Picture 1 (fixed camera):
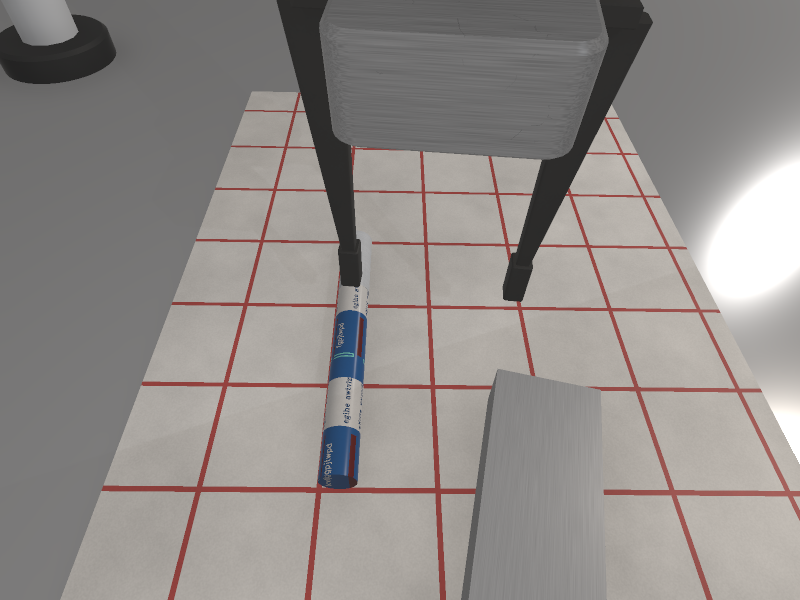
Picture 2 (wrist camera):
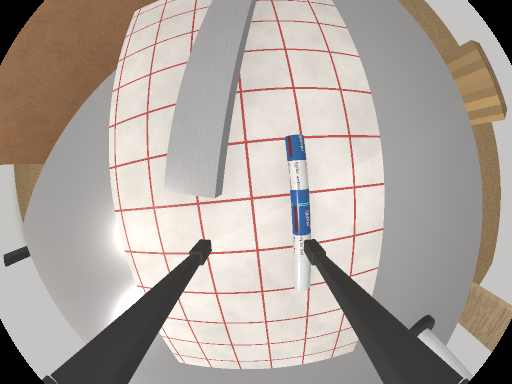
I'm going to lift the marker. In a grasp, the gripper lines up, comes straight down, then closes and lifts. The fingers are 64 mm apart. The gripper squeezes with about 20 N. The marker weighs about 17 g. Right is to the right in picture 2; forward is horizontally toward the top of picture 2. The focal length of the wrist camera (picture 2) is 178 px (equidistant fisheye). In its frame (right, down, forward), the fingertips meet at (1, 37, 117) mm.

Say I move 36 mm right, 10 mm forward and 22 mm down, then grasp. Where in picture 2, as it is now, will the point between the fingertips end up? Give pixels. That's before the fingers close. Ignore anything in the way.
(302, 223)

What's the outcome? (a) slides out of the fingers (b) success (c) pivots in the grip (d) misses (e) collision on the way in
d

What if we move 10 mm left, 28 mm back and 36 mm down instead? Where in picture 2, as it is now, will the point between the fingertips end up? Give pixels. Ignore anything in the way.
(246, 258)

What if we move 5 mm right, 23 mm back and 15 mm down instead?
(264, 264)
